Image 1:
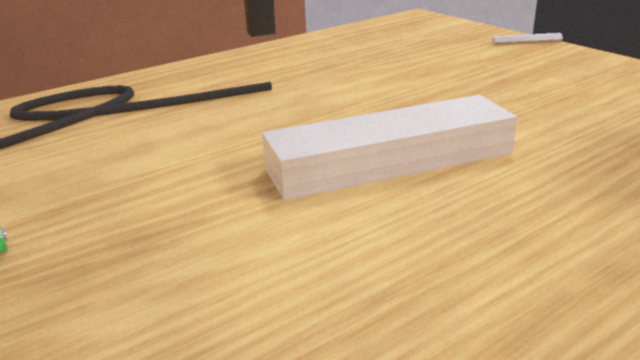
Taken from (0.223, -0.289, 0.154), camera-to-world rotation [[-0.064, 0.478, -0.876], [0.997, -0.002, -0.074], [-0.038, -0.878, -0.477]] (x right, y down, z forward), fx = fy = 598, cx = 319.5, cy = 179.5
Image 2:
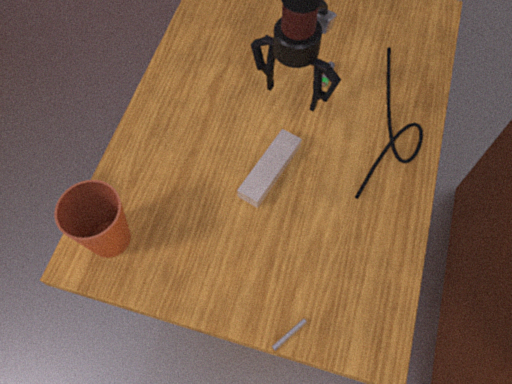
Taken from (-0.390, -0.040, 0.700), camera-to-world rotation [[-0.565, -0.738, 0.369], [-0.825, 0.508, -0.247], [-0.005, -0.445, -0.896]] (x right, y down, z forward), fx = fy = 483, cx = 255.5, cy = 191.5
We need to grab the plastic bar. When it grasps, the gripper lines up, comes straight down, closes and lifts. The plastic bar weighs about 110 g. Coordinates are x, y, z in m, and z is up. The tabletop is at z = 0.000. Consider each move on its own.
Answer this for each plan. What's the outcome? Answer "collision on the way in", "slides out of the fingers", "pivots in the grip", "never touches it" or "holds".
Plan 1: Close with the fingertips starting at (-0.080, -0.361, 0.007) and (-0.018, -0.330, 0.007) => never touches it
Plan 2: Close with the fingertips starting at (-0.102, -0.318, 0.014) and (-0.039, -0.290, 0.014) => holds
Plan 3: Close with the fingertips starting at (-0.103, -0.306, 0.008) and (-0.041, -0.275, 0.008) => holds
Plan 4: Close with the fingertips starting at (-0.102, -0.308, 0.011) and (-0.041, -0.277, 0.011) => holds
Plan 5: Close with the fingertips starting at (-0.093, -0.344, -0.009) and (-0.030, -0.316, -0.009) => collision on the way in
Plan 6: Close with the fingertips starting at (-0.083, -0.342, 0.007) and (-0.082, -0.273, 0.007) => collision on the way in
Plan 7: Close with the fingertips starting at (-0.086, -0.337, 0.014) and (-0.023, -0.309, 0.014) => holds
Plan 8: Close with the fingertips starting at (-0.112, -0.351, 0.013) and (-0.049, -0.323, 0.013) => collision on the way in
